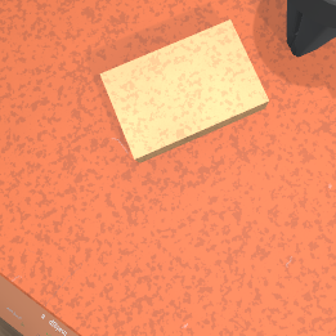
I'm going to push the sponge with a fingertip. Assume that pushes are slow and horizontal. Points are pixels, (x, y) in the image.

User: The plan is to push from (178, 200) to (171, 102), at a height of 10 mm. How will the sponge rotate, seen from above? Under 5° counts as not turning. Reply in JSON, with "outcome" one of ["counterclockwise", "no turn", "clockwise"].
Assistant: {"outcome": "clockwise"}
